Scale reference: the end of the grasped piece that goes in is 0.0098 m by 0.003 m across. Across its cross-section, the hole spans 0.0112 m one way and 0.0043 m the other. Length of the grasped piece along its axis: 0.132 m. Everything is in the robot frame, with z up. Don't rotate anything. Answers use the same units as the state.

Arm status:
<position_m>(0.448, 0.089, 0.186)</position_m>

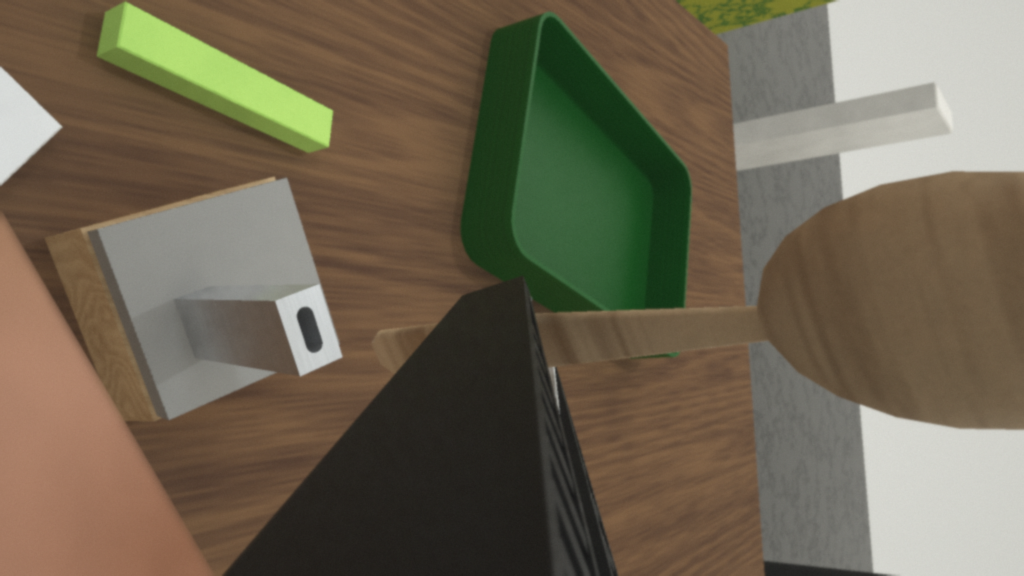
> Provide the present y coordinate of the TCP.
0.089 m
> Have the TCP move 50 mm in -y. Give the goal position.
(0.448, 0.039, 0.186)
